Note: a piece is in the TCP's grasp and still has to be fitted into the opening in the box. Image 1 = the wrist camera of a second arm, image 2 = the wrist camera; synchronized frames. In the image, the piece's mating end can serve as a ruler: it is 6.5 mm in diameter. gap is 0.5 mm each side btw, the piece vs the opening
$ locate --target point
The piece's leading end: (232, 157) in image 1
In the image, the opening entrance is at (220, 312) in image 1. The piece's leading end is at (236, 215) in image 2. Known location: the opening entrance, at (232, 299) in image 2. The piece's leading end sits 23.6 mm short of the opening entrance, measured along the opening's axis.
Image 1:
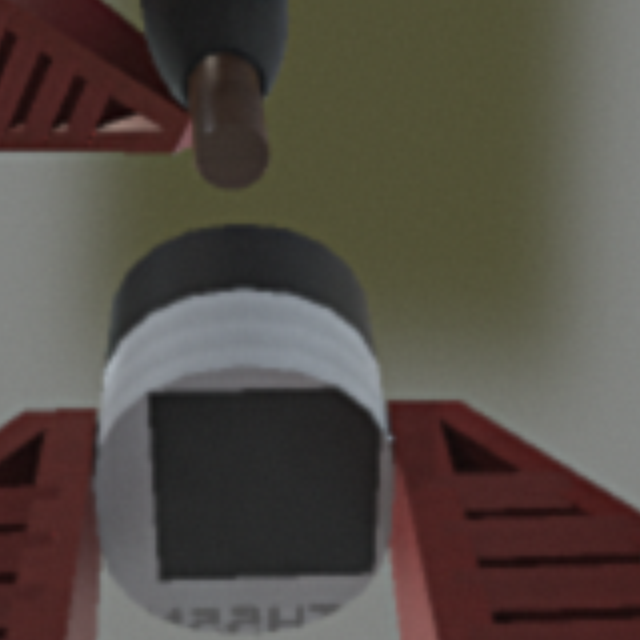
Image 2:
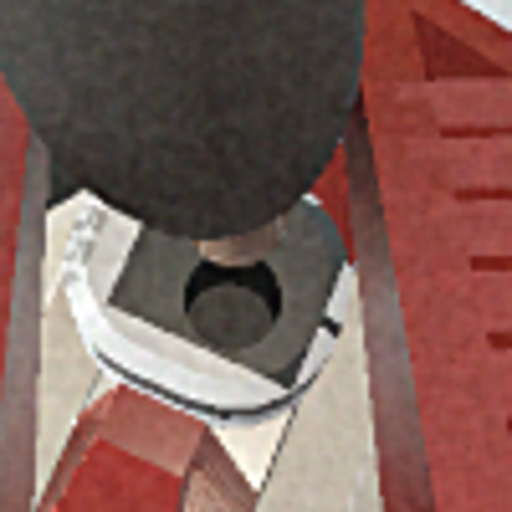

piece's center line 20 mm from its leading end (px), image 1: (222, 68)
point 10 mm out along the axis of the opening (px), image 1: (219, 236)
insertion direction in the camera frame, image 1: [0.05, 0.55, -0.83]
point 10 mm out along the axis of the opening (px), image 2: (235, 275)
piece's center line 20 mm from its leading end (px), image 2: (215, 140)
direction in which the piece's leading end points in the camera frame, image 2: [0.07, 0.39, 0.92]
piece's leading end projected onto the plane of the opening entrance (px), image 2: (229, 280)
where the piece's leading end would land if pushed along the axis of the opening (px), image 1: (237, 321)
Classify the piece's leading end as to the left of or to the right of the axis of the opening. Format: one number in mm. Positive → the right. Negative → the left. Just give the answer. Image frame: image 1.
1.2
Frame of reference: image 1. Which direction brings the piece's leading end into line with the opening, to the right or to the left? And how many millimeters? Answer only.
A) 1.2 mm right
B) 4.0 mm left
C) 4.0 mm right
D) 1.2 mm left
D
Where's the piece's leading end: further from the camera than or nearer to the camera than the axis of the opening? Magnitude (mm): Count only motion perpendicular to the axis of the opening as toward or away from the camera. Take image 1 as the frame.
0.8 mm further
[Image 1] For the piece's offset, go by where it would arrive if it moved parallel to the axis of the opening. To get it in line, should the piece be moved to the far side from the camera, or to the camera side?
To the camera side, 0.8 mm.
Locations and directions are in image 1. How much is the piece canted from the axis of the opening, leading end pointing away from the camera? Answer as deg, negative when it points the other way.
-4
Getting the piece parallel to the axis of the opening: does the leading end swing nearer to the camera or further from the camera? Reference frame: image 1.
further
